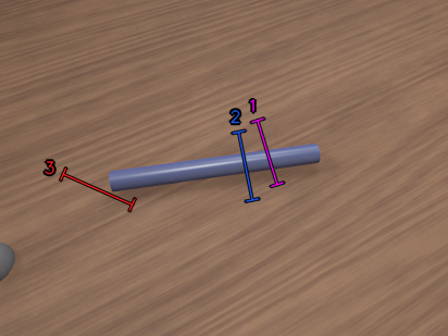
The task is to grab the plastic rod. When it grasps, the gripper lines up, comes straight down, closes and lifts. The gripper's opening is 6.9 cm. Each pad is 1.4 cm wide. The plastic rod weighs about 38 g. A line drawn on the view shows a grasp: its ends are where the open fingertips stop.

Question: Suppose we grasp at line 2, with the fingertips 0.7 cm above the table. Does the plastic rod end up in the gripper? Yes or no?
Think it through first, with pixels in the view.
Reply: Open fingertips: [238, 132] and [252, 200]
Way in: clear.
The fingers overlap it by 1.0 cm from their tips.
Width at the pads: 1.7 cm
Once gripped, the pads press on it head-on.
Weight: about 38 g
Center of mass: [217, 166], 2.5 cm horizontally from the middle of where it's gripped
The pads can hold that.
Answer: Yes
